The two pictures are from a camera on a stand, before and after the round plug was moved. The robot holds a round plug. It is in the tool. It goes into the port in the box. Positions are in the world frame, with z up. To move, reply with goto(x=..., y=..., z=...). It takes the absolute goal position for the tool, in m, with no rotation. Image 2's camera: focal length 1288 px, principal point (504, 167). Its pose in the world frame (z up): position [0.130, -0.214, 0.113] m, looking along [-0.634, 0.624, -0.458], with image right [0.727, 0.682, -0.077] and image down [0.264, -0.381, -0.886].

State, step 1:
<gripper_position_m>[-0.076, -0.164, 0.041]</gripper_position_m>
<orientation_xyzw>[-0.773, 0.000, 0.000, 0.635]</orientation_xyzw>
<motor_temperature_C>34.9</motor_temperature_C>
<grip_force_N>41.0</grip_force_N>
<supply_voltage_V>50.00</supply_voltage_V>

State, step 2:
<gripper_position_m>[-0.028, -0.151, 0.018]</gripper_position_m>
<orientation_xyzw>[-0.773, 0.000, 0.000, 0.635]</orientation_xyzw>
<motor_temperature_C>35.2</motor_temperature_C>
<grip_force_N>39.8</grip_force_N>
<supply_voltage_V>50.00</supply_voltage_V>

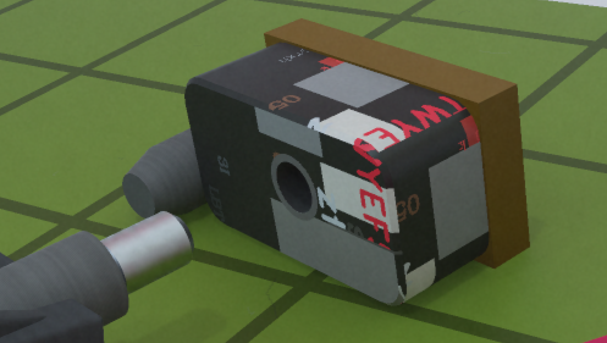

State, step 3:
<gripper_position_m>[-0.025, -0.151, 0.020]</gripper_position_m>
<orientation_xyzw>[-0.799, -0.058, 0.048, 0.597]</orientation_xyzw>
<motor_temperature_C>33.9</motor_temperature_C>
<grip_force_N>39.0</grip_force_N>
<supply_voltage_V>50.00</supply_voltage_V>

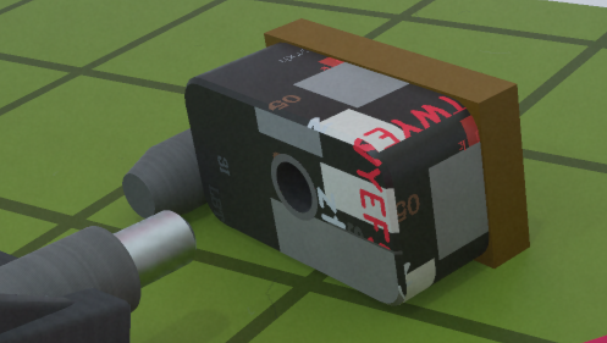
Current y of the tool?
-0.151
